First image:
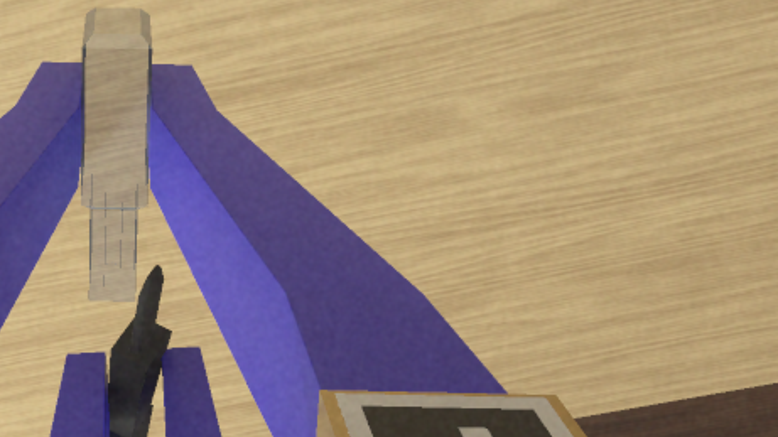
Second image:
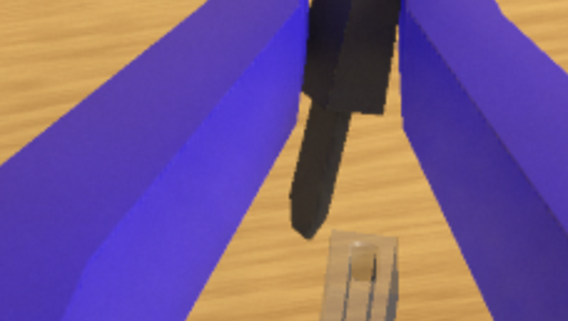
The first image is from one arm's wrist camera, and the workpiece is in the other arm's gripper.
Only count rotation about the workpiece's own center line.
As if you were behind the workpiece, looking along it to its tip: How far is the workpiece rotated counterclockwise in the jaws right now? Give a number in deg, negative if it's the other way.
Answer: 28.3
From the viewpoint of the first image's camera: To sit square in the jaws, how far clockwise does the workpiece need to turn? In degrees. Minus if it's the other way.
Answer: -28.3
